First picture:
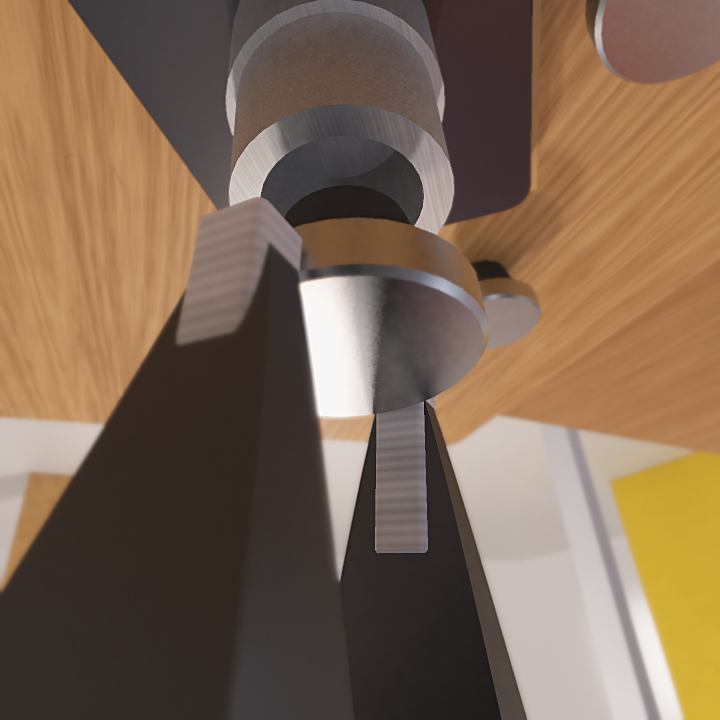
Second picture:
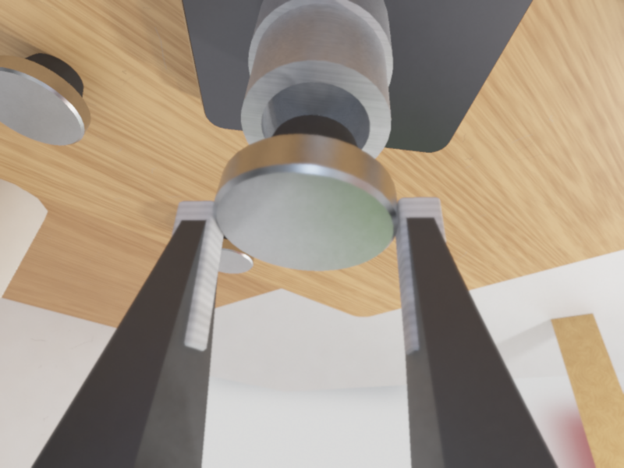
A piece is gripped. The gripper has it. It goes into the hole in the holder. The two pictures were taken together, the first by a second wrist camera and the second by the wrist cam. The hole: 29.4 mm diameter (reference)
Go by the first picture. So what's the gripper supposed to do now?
It's lined up and straight, so guide it straight in.
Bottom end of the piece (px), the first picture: (344, 237)
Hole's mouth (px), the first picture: (342, 206)
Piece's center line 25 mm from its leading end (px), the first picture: (353, 359)
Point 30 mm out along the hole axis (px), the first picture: (352, 348)
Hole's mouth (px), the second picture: (315, 130)
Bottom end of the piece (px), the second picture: (313, 150)
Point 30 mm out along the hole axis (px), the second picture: (308, 222)
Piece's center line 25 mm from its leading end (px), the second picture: (304, 230)
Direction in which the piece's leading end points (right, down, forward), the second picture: [0.09, -0.84, 0.53]
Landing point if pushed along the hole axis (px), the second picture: (315, 130)
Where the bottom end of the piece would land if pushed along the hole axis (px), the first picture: (342, 206)
